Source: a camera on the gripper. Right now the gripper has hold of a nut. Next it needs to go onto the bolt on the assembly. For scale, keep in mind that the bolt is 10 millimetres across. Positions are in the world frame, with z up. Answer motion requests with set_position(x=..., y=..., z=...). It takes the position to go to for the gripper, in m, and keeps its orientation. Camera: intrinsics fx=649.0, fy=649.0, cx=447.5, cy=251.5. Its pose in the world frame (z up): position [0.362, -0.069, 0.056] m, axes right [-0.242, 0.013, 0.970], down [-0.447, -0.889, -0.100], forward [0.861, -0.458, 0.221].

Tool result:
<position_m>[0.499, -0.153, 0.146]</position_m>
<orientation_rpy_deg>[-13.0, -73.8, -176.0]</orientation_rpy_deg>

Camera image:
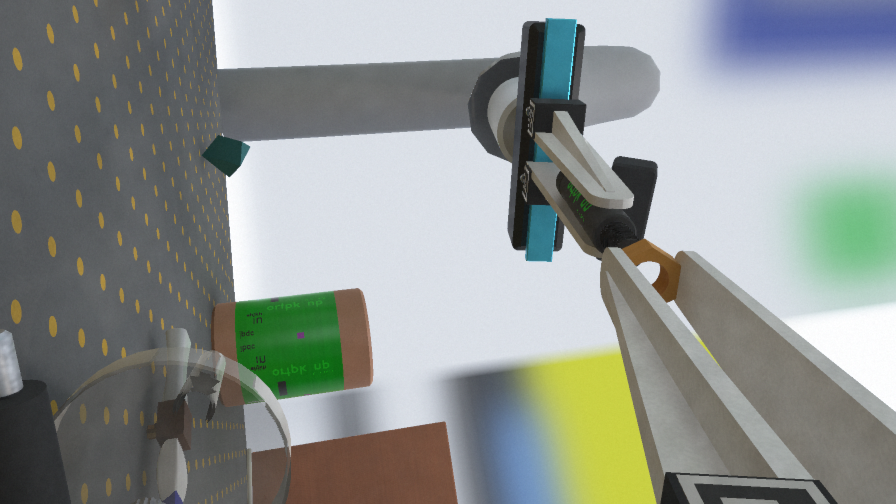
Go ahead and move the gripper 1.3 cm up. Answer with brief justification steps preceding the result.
Now at [0.499, -0.153, 0.146]
Move by [0.000, 0.000, 0.013]
x: 0.499 + 0.000 = 0.499
y: -0.153 + 0.000 = -0.153
z: 0.146 + 0.013 = 0.159
Answer: set_position(x=0.499, y=-0.153, z=0.159)
